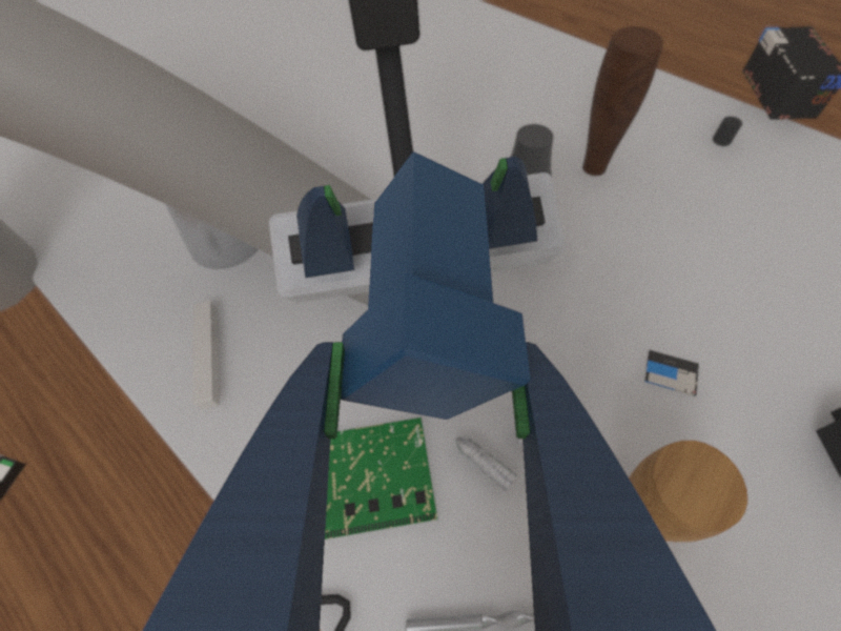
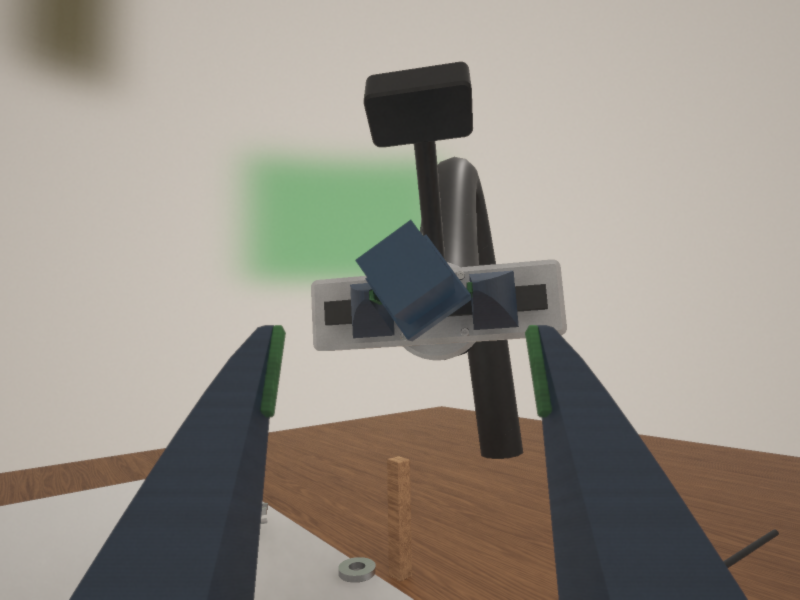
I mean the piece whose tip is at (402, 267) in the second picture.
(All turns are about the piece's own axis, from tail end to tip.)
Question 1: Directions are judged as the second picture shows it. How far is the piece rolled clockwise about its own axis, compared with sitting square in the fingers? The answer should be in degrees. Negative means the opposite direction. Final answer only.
-31

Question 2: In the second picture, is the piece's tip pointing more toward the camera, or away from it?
Toward
